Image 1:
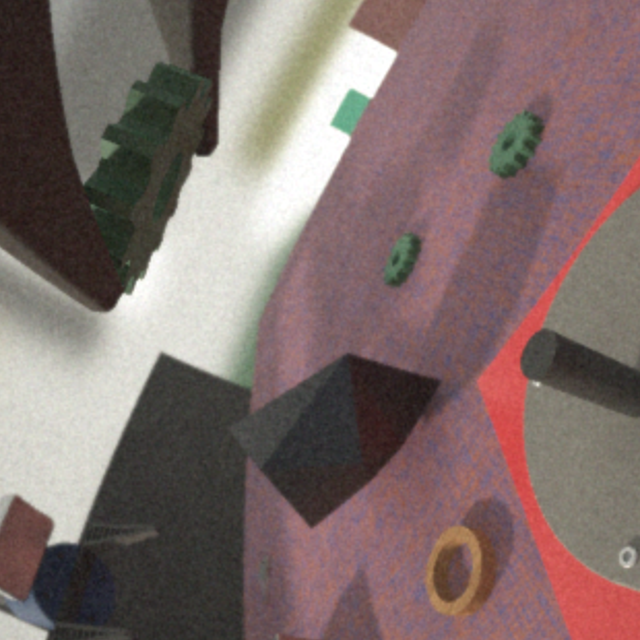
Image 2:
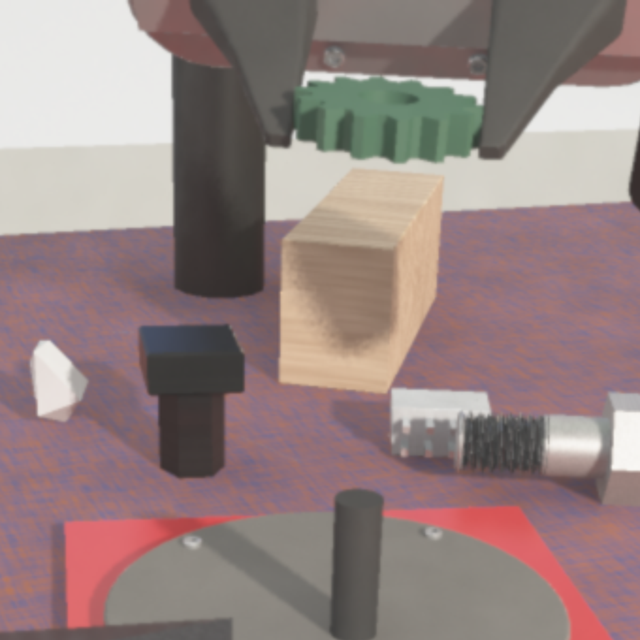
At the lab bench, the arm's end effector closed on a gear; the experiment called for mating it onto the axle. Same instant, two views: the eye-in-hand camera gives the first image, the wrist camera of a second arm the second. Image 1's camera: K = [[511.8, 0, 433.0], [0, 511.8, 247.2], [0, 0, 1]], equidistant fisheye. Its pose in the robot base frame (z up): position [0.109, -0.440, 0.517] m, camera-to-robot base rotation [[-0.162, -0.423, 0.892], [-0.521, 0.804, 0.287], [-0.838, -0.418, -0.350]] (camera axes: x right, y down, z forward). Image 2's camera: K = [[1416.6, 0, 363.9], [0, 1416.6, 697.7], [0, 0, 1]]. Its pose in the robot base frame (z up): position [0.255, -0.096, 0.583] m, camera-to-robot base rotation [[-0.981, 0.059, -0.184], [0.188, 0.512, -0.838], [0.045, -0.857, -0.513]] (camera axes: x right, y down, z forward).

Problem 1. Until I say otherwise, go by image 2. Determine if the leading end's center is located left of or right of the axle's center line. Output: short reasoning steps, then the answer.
Leading end at (385, 138), axle at (359, 498)
Gap along the axis ≈ 80.6 mm
Pushed straight on, it lands at (368, 497)
Its miss has a component of 8.8 px right
Scale that way ≈ 4.21 px/mm
Offset = 8.8 / 4.21 = 2.1 mm
Answer: right
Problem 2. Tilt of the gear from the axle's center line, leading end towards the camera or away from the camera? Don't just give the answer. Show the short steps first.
If it were straight, the gear would be seen about 81° from end-on
It's seen about 77° from end-on
Its rear end leans 81 - 77 = 4° towards the camera, so its leading end points away from the camera
Answer: away
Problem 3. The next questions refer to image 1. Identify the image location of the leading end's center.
(167, 187)
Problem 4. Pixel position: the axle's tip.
(537, 353)
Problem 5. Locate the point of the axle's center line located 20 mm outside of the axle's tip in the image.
(462, 321)
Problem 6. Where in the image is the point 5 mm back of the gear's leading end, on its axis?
(141, 177)
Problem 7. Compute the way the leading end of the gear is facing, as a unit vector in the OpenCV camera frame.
[0.87, 0.35, 0.34]
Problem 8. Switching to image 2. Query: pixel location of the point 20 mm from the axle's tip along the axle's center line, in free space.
(362, 417)
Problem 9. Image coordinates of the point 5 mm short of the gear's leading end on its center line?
(387, 113)
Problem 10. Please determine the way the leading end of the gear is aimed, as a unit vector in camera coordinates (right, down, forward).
[-0.07, 0.82, 0.57]
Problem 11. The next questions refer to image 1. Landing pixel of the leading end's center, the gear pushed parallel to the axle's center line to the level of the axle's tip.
(541, 358)
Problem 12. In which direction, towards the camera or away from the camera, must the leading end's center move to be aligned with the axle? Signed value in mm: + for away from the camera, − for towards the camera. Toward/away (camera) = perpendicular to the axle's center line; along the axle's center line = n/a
2.1
